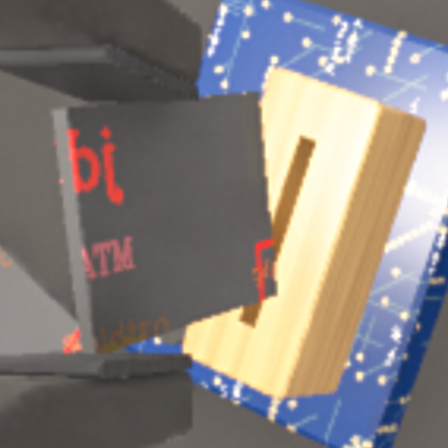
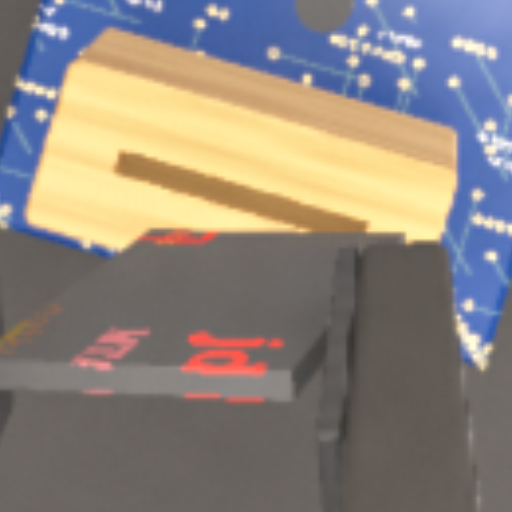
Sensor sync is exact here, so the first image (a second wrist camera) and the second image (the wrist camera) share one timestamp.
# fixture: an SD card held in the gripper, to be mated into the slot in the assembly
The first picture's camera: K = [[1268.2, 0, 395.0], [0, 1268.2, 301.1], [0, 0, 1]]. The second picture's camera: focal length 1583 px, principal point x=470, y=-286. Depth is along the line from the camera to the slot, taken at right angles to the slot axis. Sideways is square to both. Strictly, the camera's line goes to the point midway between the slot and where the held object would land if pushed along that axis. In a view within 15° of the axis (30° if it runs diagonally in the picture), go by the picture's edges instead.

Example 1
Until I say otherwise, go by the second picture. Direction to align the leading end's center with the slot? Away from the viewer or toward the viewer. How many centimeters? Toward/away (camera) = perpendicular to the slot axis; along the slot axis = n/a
Toward, 0.02 cm

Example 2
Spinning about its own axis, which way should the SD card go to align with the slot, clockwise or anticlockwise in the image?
It should go clockwise.

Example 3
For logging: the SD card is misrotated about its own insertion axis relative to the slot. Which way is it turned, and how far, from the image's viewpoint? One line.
counterclockwise 19.5 degrees

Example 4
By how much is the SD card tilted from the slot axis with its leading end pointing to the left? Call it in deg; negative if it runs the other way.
-12.5

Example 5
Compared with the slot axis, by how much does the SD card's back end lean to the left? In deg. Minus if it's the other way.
+12.5

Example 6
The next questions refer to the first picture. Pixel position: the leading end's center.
x=262, y=194

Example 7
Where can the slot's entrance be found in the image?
x=276, y=232

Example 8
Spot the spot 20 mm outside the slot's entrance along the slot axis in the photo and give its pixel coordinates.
x=182, y=220

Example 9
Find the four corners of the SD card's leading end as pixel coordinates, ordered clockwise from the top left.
x=245, y=91, x=260, y=90, x=279, y=295, x=264, y=294

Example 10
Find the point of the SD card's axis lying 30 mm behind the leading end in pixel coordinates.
x=87, y=231

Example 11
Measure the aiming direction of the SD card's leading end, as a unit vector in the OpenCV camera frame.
[0.48, -0.19, 0.86]

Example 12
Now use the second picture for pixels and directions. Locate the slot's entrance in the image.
x=240, y=198

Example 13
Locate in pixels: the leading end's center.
x=276, y=242

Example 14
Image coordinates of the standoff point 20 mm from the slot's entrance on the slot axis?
x=206, y=281

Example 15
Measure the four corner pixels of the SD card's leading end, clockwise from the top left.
x=151, y=228, x=405, y=232, x=406, y=256, x=152, y=251

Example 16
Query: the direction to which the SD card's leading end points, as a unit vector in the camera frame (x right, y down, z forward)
[0.21, 0.02, 0.98]

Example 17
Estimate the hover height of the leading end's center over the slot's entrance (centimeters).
0.66 cm

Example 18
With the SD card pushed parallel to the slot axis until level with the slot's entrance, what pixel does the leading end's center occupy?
x=284, y=216

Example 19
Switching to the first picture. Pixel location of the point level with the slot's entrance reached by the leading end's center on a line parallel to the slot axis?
x=290, y=199
